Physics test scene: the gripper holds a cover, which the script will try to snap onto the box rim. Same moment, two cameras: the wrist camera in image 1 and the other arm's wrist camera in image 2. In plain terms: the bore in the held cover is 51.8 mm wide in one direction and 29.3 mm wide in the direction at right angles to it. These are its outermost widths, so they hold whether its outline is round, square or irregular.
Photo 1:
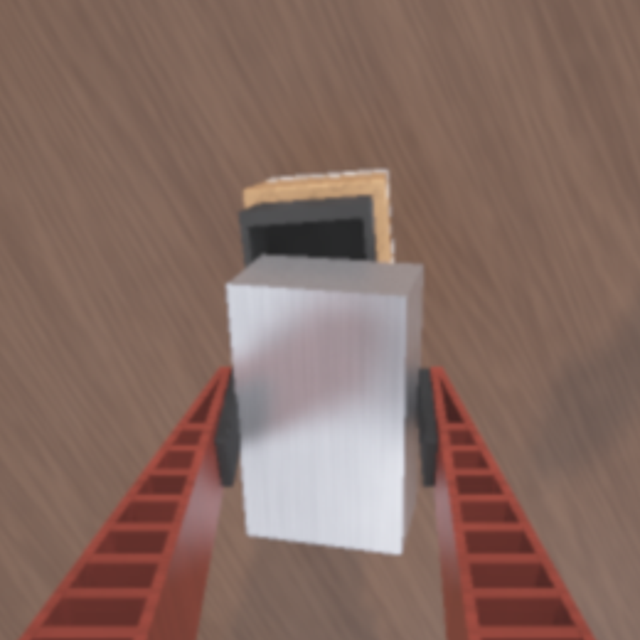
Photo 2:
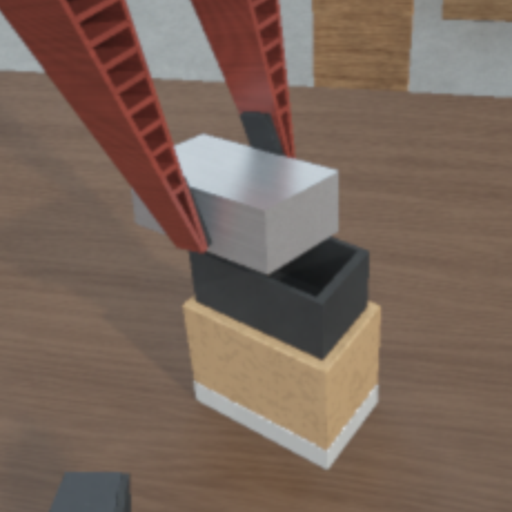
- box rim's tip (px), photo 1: (315, 323)
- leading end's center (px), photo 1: (343, 384)
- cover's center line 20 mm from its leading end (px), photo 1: (319, 426)
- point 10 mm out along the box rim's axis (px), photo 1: (311, 334)
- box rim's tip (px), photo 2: (277, 248)
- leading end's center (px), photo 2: (234, 228)
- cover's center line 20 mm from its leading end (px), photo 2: (230, 169)
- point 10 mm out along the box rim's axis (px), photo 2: (276, 224)
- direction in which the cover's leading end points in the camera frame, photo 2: [0.05, 0.89, 0.46]
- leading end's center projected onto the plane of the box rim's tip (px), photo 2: (235, 246)
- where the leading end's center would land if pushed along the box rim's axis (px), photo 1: (345, 374)
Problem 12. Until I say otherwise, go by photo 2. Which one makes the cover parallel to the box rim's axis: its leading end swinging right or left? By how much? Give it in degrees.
right, 1°
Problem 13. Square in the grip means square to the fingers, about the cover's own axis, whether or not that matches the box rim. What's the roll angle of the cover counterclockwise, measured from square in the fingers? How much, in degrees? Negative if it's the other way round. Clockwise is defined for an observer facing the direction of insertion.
0
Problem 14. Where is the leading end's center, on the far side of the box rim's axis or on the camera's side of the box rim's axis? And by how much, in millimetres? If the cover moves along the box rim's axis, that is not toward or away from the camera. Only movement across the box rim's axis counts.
far side, 3.0 mm
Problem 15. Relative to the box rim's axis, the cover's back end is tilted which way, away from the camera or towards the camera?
away
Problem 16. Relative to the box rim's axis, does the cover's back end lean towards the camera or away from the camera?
away
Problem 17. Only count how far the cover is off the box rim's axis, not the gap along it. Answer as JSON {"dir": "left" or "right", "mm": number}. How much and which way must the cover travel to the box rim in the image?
{"dir": "right", "mm": 13.2}
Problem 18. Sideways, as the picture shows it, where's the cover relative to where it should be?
Too far left
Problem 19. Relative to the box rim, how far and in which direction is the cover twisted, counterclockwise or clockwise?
It's twisted 5° clockwise.
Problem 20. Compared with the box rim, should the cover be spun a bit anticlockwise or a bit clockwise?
anticlockwise
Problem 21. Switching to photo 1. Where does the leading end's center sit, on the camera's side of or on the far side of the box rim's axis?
far side
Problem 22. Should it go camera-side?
Yes.
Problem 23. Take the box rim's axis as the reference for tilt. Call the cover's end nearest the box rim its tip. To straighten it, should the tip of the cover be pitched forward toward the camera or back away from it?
The tip should be pitched back away from the camera.
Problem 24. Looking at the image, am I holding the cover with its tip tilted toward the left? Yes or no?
No
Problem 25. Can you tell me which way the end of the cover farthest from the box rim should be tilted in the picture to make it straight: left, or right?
Right
